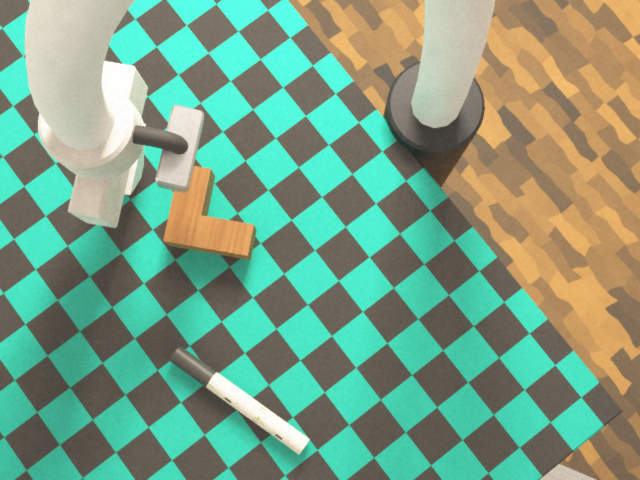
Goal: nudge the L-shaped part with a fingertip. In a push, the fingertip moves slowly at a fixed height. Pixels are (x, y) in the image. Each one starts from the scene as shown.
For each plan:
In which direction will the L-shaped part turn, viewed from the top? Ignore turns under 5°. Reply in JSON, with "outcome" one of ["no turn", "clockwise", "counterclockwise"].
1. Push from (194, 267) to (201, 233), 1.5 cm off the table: {"outcome": "no turn"}
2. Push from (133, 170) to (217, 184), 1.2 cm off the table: {"outcome": "clockwise"}
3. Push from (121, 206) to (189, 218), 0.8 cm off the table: {"outcome": "no turn"}
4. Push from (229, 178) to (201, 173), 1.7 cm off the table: {"outcome": "counterclockwise"}
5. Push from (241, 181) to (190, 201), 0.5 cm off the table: {"outcome": "counterclockwise"}
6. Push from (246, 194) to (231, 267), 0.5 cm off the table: {"outcome": "clockwise"}
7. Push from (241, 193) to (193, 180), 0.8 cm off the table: {"outcome": "counterclockwise"}
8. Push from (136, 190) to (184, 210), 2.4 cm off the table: {"outcome": "no turn"}
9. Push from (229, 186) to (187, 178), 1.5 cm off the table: {"outcome": "counterclockwise"}
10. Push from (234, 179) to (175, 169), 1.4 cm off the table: {"outcome": "counterclockwise"}
